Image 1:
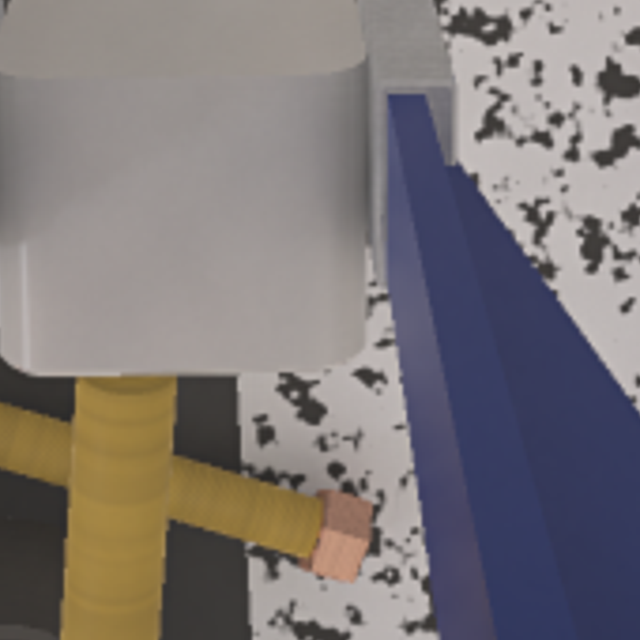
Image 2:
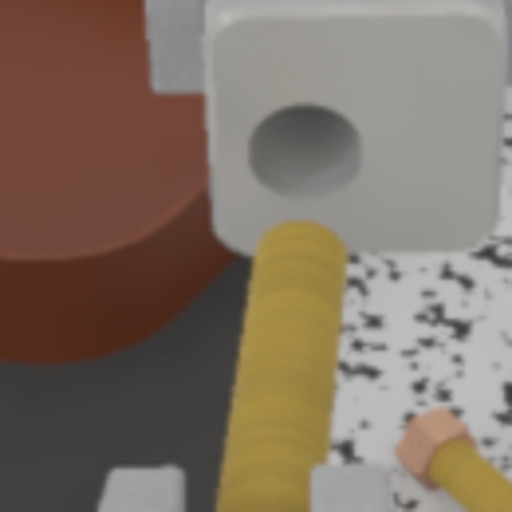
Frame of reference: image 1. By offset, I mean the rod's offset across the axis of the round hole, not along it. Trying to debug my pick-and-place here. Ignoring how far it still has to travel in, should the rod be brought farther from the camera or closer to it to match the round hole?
Closer
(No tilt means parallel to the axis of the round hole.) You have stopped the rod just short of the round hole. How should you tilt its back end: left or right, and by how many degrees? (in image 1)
Right, 5°
